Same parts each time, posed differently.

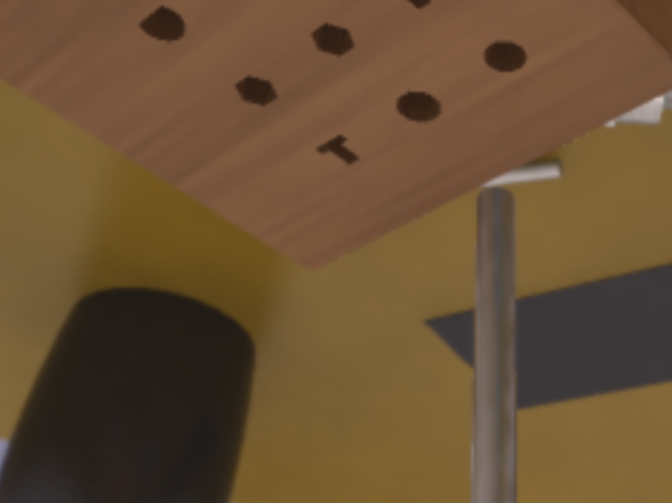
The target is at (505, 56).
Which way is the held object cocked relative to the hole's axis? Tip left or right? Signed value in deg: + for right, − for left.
-4
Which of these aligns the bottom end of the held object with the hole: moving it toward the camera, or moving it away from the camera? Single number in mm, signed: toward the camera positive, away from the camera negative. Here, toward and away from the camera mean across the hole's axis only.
+4
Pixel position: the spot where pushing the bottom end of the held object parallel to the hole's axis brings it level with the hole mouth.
(507, 79)
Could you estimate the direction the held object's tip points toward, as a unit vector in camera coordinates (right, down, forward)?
[0.01, -0.76, 0.65]

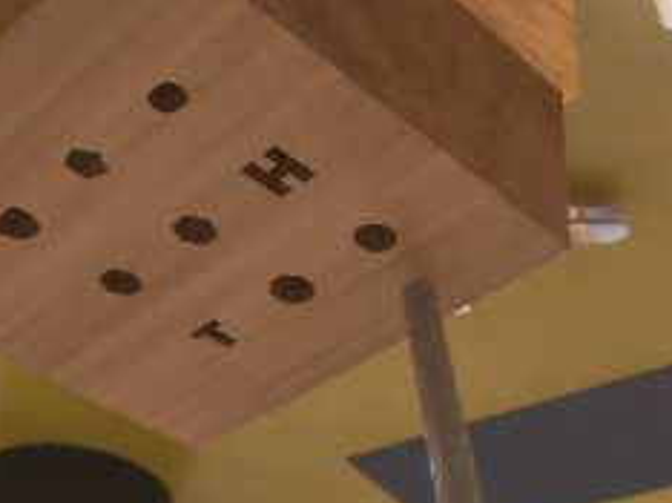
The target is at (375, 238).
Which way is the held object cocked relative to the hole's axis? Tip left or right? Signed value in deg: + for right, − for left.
-9
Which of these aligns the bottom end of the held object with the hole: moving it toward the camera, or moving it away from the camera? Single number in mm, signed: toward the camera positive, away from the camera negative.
+7
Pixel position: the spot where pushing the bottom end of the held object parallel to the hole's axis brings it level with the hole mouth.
(419, 277)
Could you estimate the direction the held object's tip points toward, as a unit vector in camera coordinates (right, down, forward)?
[-0.18, -0.50, 0.85]

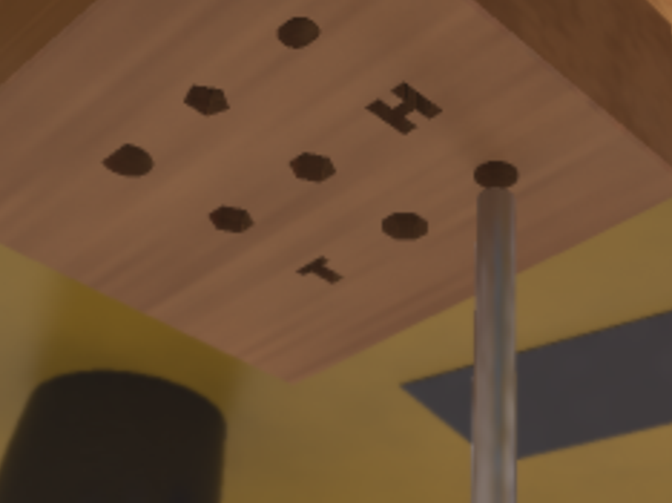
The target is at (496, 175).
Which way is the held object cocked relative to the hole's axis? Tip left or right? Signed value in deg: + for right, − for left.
0
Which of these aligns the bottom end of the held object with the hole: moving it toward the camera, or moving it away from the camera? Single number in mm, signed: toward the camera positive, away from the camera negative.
0
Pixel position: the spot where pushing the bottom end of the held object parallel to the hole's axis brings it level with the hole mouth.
(496, 175)
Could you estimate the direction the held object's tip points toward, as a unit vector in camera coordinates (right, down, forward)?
[0.01, -0.76, 0.65]

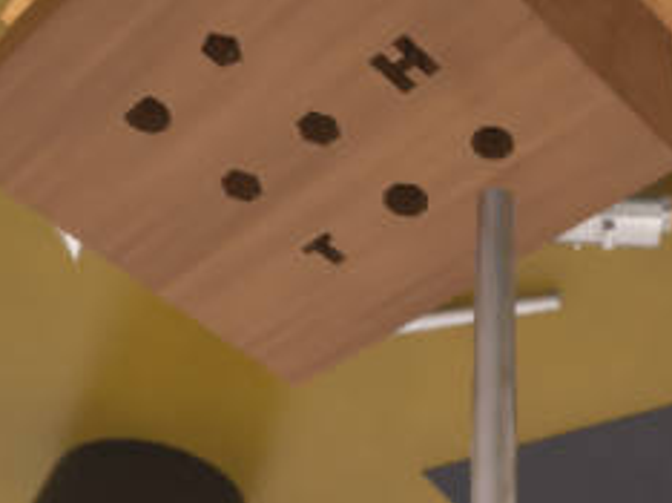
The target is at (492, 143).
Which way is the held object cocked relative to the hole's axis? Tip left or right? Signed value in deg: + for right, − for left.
-5
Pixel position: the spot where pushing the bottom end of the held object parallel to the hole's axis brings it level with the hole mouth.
(502, 143)
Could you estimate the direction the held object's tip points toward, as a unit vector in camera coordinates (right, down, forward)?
[0.01, -0.76, 0.65]

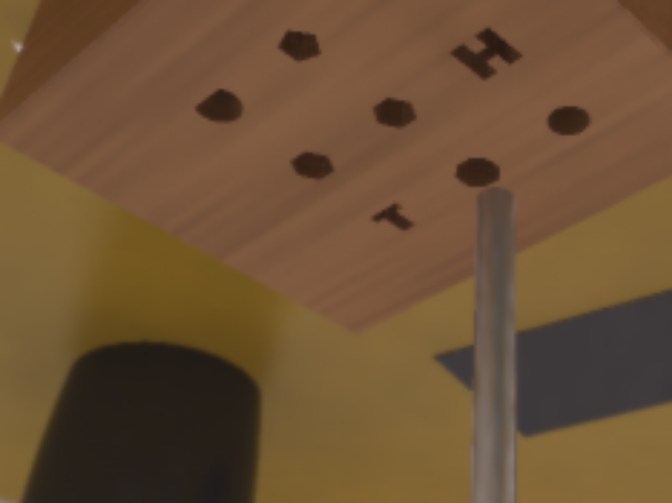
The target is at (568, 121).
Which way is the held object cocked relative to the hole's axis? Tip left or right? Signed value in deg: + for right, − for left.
0
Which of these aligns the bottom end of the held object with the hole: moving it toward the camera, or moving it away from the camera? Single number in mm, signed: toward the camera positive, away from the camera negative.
-1
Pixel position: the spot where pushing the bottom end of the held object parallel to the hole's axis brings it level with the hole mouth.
(496, 116)
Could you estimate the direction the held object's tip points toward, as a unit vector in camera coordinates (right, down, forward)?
[0.01, -0.76, 0.65]

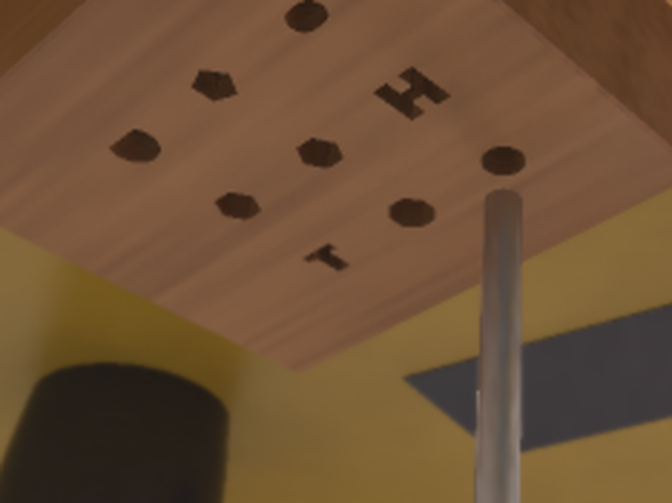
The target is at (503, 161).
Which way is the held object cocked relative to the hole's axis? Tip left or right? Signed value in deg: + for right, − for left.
+1
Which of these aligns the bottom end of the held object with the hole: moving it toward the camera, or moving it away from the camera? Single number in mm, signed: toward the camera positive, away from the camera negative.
+2
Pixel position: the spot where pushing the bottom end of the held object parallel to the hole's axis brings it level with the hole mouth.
(503, 169)
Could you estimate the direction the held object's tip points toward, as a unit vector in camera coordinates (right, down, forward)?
[0.02, -0.76, 0.65]

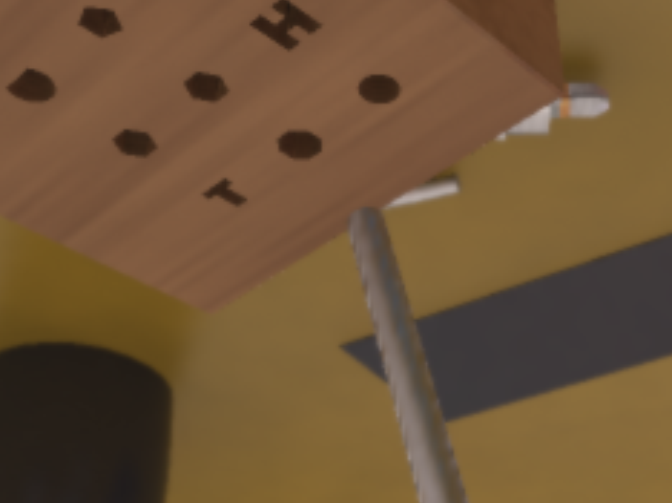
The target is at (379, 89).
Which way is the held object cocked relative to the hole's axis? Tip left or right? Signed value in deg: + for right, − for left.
-14
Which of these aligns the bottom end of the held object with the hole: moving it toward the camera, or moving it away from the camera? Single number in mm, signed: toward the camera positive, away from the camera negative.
+1
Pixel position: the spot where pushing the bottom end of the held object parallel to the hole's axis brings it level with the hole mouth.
(370, 95)
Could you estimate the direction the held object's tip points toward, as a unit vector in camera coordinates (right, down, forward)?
[-0.29, -0.71, 0.64]

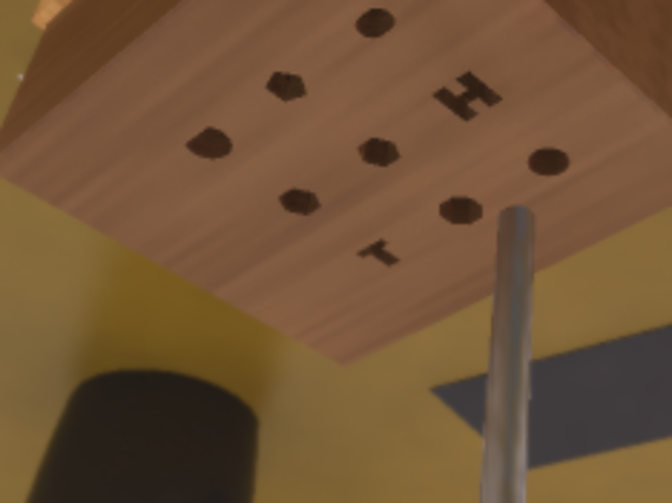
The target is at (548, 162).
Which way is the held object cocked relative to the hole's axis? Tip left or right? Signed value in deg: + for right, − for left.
+2
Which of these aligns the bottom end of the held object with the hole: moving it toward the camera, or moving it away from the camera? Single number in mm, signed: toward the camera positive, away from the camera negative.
-3
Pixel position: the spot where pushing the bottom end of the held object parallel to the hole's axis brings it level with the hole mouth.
(518, 145)
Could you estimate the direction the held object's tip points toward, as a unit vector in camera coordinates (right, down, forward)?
[0.05, -0.71, 0.70]
